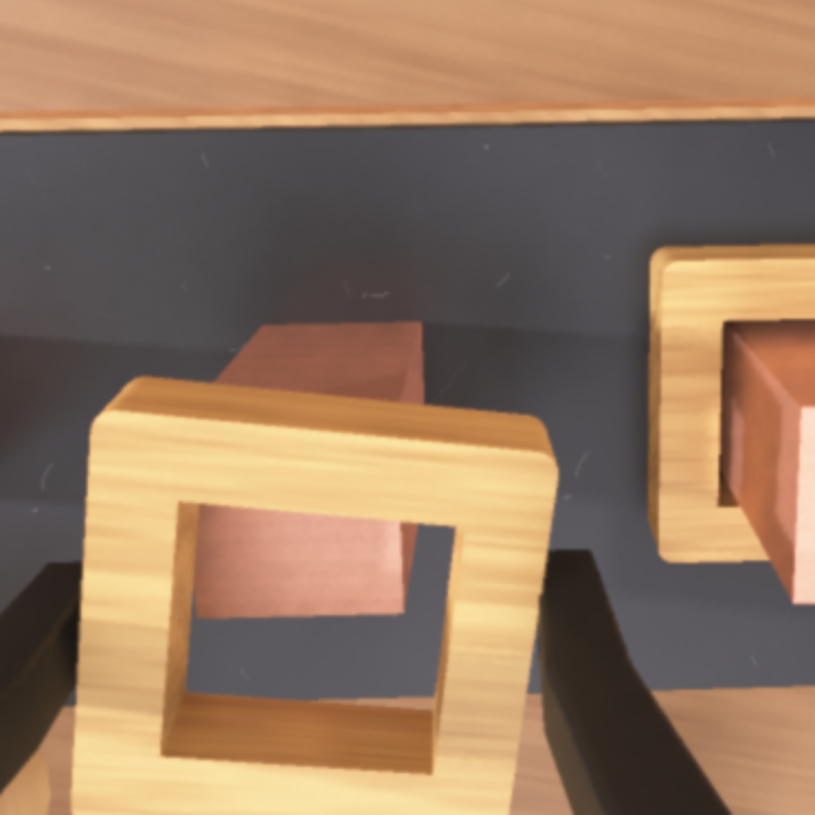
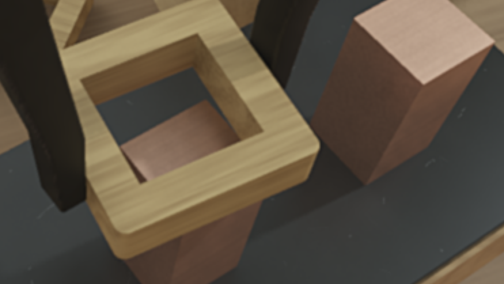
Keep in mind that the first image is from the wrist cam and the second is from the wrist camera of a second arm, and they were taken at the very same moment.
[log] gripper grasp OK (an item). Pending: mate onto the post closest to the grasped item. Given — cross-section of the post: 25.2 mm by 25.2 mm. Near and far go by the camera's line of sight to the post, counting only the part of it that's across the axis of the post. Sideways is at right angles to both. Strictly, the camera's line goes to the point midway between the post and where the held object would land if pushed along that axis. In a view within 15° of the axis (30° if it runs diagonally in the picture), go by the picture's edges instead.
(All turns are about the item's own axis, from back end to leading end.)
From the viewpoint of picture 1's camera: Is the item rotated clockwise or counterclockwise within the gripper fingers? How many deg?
clockwise, 8.4°

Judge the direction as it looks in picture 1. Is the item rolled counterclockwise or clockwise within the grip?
clockwise

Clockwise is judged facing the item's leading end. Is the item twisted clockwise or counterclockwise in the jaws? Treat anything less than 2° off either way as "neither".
counterclockwise

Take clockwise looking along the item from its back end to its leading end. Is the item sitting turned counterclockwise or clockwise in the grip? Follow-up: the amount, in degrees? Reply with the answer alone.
clockwise, 8.4°
